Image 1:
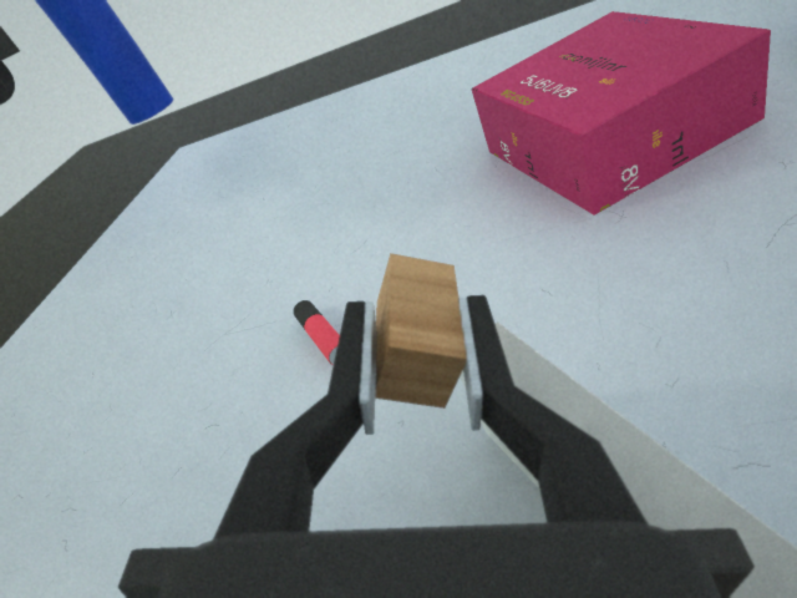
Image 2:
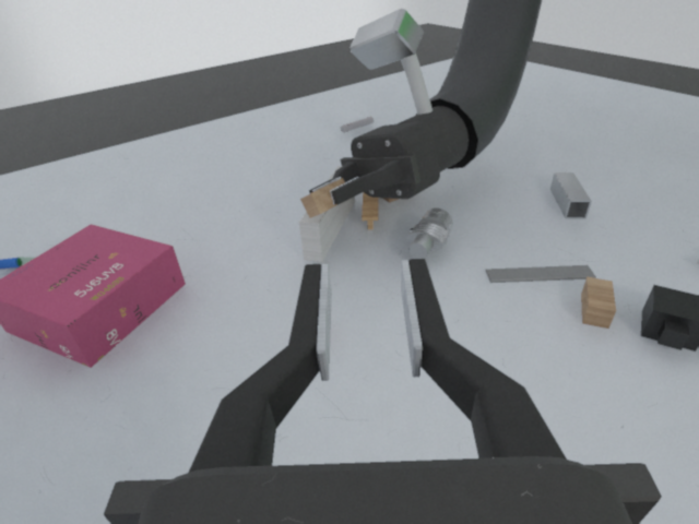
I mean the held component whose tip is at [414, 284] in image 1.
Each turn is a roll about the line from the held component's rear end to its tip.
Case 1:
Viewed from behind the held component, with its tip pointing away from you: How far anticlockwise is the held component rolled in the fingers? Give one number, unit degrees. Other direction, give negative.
-17
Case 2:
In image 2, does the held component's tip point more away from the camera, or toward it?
toward
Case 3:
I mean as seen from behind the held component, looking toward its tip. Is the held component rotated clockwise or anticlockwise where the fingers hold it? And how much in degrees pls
clockwise, 17°
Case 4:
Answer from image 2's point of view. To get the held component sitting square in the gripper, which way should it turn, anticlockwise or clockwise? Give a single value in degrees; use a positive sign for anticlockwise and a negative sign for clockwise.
-17
